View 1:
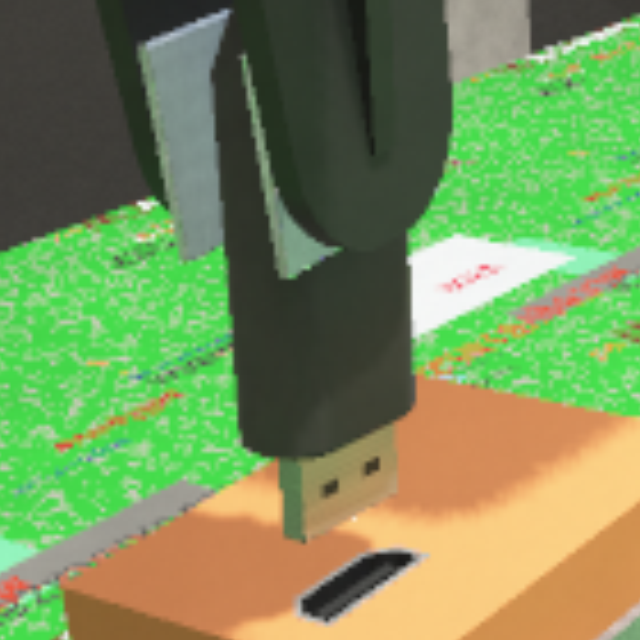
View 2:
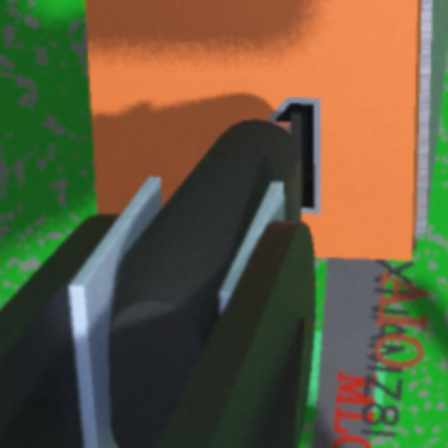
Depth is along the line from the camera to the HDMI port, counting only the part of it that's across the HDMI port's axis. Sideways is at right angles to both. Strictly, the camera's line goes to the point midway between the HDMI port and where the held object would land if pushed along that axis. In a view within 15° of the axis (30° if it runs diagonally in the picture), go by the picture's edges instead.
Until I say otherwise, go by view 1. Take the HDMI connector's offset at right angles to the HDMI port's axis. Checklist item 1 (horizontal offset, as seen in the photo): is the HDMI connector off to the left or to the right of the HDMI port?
Left
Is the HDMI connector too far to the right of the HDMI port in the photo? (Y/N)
N
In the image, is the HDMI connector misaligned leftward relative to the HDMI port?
Yes
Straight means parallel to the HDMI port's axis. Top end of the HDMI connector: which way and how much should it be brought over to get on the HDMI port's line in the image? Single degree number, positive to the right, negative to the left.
-3°
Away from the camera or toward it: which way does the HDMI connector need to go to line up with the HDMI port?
toward
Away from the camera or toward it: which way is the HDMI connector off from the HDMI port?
away
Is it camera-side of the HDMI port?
No.
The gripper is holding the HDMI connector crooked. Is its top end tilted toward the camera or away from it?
away
